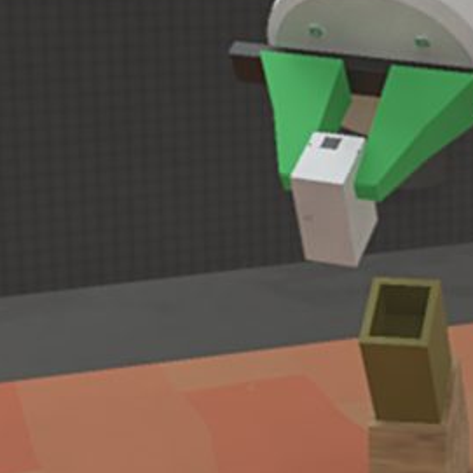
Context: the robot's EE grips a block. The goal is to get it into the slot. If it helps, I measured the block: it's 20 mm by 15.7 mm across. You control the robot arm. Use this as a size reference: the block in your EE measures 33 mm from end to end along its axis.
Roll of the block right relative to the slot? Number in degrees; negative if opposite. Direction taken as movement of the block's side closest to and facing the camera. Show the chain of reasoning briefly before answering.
Across its tip, its midline runs from x=317, y=236 to x=366, y=243
Matched to the slot, that would run from x=316, y=238 to x=367, y=241
So it's rolled about 7° left
Final answer: -7

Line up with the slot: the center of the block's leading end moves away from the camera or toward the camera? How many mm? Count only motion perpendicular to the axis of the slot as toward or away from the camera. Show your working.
Tip at x=342, y=239, slot at x=400, y=310
Gap along the axis ≈ 31.9 mm
Pushed straight in, it lands at x=356, y=306
Its miss has a component of 13.4 px away from the camera
Scale that way ≈ 2.48 px/mm
Offset = 13.4 / 2.48 = 5.4 mm
Final answer: 5.4 mm toward

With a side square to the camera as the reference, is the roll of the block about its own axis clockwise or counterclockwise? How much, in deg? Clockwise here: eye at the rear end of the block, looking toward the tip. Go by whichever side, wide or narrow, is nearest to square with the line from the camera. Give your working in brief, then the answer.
Across its tip, its midline runs from x=317, y=236 to x=366, y=243
Square to the camera, that would run from x=316, y=244 to x=368, y=235
So it's rolled about 26° clockwise
Final answer: 26 degrees clockwise

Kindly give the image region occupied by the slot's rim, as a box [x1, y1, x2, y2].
[367, 283, 431, 339]

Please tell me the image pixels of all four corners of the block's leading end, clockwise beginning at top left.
x=328, y=213, x=377, y=220, x=356, y=267, x=306, y=259

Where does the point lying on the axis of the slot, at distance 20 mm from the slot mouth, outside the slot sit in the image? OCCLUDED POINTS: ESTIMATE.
x=392, y=269

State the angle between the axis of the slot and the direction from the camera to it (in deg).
39

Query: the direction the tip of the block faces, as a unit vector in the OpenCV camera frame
[0.05, 0.78, 0.63]
